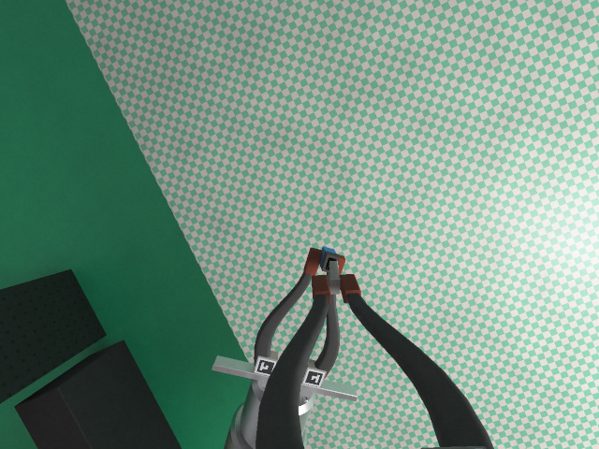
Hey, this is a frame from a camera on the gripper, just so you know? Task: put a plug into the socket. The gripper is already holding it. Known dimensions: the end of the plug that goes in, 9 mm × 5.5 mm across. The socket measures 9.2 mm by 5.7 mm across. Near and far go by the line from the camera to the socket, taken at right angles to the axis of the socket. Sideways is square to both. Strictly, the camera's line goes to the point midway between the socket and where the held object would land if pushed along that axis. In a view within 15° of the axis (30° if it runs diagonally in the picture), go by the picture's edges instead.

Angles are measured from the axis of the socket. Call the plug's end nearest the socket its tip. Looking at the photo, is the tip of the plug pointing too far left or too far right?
It's pointing too far right.
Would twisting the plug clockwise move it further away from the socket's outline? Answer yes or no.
No
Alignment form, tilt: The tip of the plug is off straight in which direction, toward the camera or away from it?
The tip is off straight by 11° toward the camera.
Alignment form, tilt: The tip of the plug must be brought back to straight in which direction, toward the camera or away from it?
The tip must be brought back 11° away from the camera.
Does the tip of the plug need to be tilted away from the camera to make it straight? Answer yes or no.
yes
